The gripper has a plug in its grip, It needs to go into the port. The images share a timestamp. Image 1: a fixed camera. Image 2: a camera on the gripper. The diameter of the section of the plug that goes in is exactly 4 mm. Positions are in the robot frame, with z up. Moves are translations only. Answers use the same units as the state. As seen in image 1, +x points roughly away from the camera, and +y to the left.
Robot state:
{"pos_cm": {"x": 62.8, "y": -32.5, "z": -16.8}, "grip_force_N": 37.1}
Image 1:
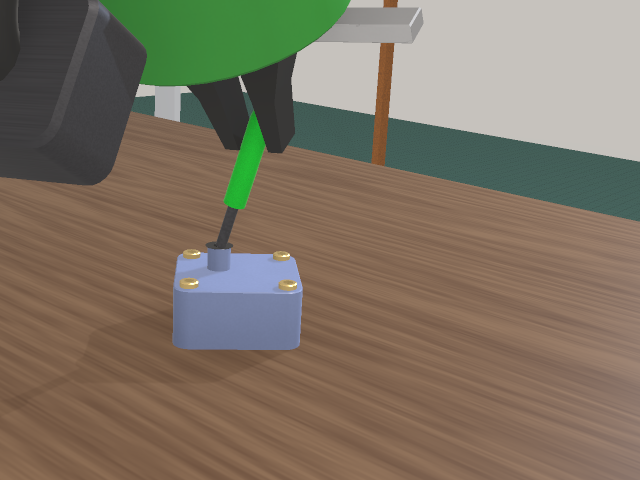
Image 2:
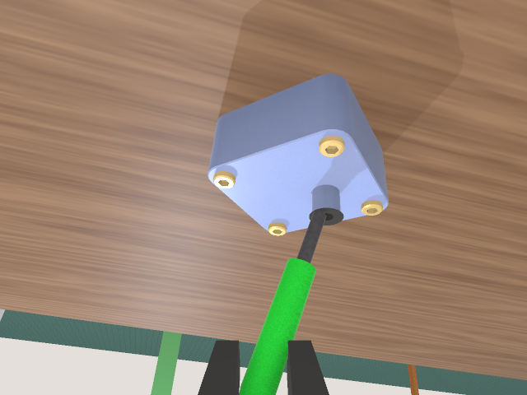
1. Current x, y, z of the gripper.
{"x": 62.8, "y": -32.5, "z": -16.8}
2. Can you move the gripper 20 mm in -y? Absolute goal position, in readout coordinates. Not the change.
{"x": 62.8, "y": -34.5, "z": -16.8}
